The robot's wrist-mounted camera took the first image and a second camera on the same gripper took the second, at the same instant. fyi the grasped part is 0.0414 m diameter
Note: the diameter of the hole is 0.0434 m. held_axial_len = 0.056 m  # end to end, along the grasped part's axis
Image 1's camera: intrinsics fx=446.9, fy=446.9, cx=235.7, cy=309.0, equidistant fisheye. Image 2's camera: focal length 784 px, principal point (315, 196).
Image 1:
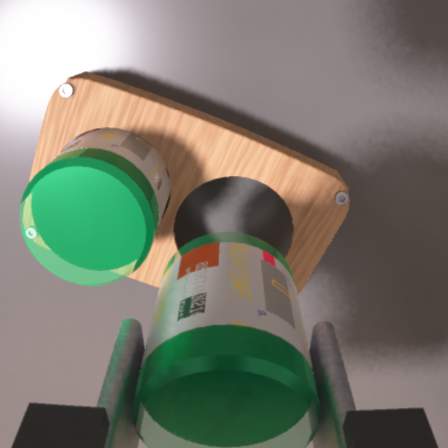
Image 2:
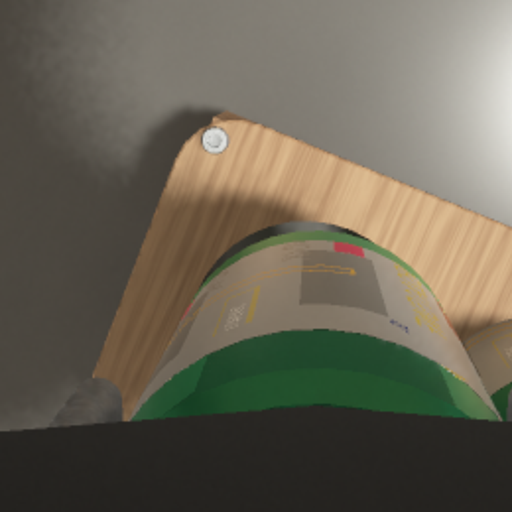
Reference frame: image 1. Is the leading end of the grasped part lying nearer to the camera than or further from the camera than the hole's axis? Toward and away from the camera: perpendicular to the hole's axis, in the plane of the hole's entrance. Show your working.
Image 1: leading end at (227, 289), hole at (233, 233)
Image 2: leading end at (315, 362), hole at (305, 335)
Let g be the gap along the axis, d the offset away from image 1's camera, and s the offset to the right in image 1
s ≈ -1.8 mm
In image 1 it looks 17.3 mm out along the axis: 0.44 g + 0.9 d + 0.01 s = 17.3
In image 2 it looks 4.1 mm out along the axis: 0.33 g - 0.94 d + 0.04 s = 4.1
Solving: g = 28.2 mm, d = 5.5 mm
=> Further
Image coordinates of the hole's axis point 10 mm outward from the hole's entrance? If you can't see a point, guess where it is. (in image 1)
(233, 246)
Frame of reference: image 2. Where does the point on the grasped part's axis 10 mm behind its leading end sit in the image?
(315, 390)
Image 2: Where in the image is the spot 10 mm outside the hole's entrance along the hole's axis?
(304, 354)
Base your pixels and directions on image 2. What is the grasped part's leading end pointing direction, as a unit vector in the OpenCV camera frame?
[0.00, -0.16, 0.99]
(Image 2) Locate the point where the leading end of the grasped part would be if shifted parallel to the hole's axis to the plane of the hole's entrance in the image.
(315, 306)
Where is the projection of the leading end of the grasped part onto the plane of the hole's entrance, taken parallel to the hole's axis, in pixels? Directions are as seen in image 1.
(228, 246)
